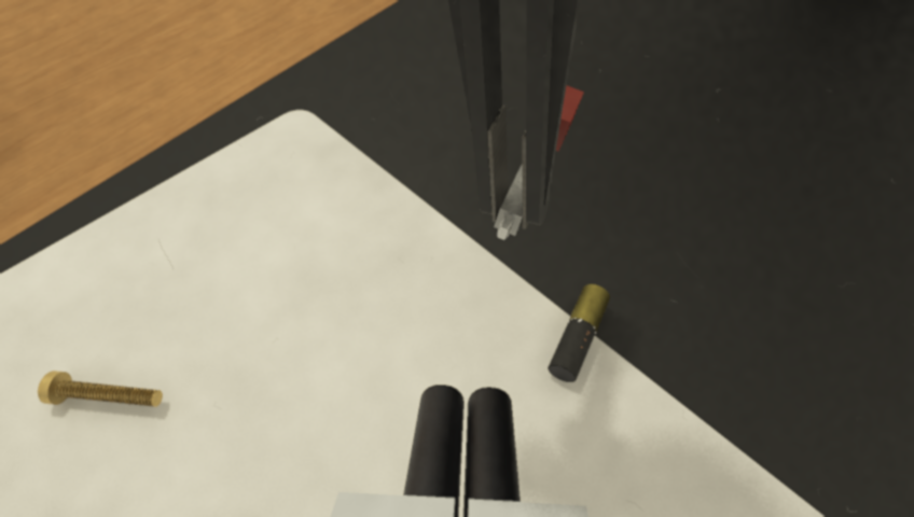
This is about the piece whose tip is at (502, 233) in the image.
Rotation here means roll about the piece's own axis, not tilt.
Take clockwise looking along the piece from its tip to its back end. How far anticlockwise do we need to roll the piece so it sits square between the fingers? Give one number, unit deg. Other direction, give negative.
+14
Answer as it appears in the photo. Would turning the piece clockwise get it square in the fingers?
no
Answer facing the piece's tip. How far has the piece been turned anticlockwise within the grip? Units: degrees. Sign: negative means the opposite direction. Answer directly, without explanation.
-14
